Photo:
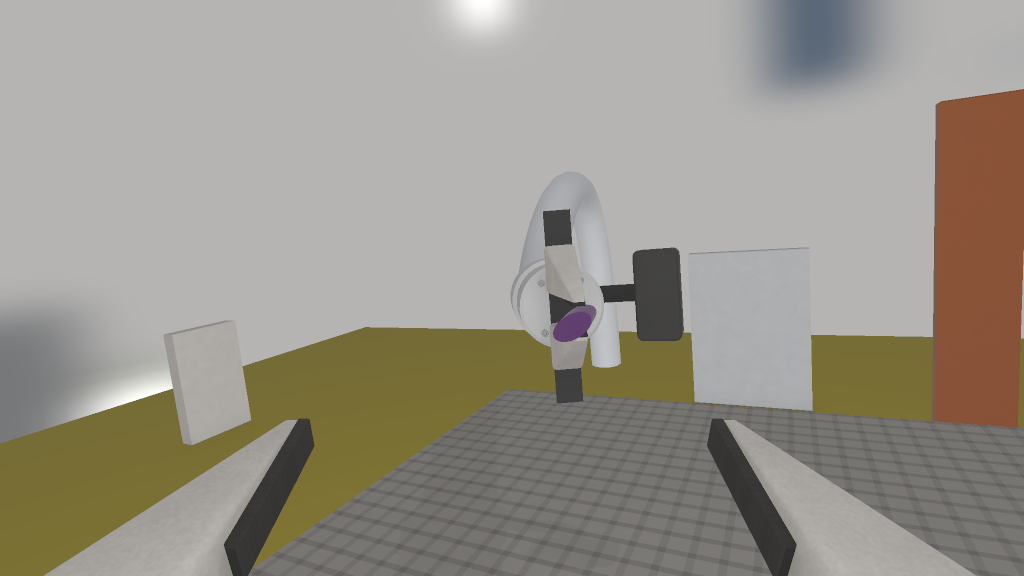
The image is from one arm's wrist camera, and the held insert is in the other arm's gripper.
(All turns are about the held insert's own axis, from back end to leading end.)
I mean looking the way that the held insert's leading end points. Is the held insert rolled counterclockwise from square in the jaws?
No
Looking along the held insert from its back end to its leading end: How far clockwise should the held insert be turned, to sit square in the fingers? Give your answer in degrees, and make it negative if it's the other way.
-28
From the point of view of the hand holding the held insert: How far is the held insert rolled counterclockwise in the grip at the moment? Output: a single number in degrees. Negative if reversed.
-28
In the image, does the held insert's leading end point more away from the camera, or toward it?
Toward
